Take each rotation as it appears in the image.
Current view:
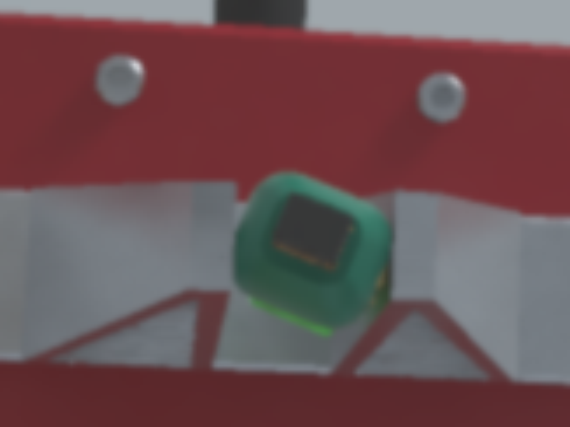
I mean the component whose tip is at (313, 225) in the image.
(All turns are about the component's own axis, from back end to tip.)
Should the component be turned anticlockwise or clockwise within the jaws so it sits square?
anticlockwise
